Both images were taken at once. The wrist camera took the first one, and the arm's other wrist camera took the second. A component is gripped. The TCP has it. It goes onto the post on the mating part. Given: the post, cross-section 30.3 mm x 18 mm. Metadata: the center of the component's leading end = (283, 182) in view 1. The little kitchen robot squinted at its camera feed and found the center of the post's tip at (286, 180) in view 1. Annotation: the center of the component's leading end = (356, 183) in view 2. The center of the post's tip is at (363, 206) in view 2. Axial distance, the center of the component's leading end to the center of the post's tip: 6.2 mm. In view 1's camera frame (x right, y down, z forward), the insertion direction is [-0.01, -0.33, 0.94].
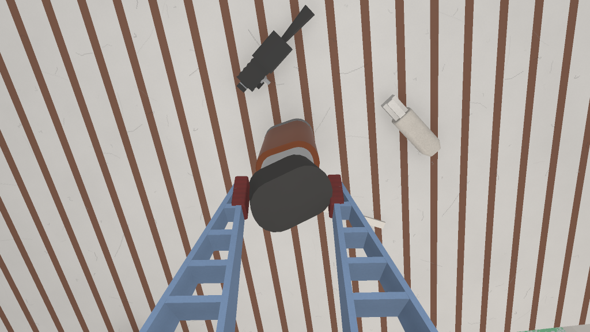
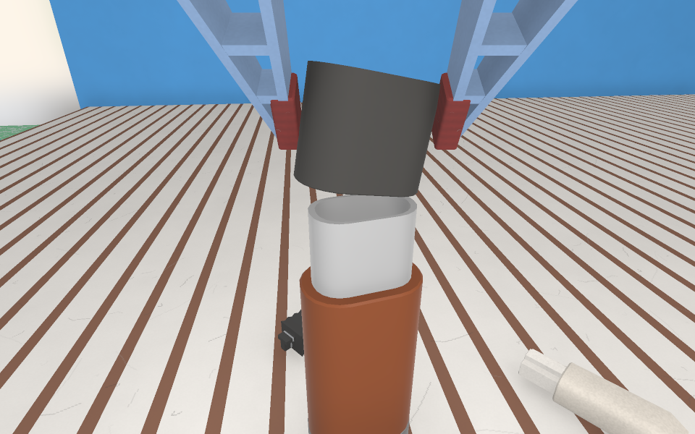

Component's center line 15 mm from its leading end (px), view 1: (287, 190)
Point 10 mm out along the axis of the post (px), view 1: (286, 187)
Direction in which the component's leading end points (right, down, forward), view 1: [-0.17, -0.20, 0.96]
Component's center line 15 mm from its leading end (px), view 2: (366, 128)
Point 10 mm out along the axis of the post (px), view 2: (363, 171)
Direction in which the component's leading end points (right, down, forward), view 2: [-0.16, 0.93, 0.32]
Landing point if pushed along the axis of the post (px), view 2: (356, 204)
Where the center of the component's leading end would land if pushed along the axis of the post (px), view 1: (283, 178)

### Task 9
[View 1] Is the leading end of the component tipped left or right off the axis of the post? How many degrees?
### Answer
9° left

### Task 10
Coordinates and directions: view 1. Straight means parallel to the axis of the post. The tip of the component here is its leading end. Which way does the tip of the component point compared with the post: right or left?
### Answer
Left

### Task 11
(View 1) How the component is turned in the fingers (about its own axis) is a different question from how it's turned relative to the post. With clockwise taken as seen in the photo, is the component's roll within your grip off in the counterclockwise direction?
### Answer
Yes

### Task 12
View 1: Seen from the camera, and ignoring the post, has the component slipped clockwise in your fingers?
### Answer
No

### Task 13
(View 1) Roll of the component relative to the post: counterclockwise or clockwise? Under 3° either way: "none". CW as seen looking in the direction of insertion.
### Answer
Counterclockwise

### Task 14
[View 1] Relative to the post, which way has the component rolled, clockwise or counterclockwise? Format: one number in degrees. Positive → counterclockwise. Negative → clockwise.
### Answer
+4

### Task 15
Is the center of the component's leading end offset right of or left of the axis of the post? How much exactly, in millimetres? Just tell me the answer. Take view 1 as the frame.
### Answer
2 mm left

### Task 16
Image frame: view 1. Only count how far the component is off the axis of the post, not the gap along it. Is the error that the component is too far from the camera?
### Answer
No

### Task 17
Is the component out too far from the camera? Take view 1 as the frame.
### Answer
No

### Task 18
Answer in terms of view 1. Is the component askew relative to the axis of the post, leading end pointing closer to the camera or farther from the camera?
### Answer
Farther

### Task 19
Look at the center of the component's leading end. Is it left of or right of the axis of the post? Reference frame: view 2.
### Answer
Left

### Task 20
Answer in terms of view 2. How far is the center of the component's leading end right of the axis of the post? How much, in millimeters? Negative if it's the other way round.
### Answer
-2
